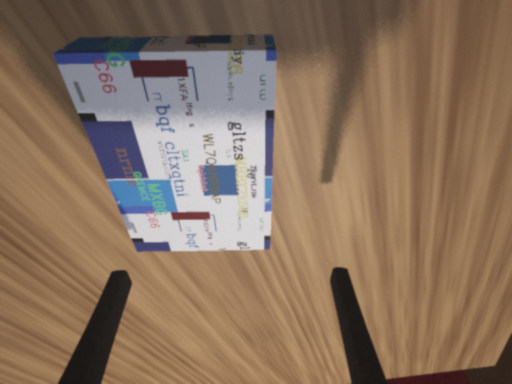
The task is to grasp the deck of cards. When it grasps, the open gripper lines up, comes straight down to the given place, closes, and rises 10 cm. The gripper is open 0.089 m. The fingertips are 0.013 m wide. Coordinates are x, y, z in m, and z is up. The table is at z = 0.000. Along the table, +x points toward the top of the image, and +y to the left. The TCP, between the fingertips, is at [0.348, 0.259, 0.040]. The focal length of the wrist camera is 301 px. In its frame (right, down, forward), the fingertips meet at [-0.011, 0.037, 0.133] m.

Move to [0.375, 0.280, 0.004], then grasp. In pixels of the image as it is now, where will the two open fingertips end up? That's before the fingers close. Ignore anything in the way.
[92, 177] and [280, 175]

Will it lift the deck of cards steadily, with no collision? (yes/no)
yes

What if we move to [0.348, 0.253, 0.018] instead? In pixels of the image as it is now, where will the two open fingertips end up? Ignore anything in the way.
[156, 237] and [334, 235]

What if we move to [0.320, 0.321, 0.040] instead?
[20, 311] and [198, 308]
